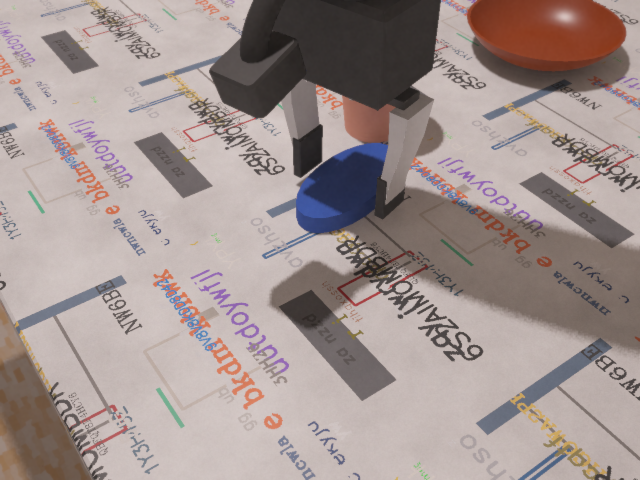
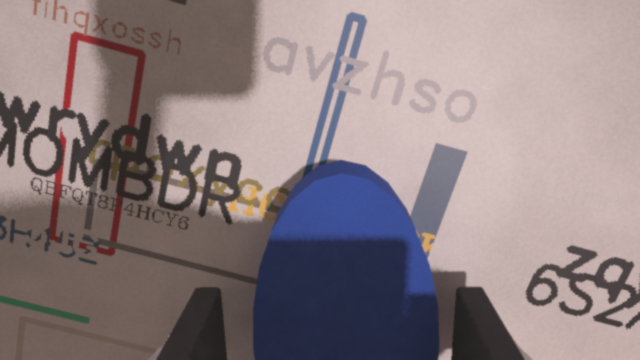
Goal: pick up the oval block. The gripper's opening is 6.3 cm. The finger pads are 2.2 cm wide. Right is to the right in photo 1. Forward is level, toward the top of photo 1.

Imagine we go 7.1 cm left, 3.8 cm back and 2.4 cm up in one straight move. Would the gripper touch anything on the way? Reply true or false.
false
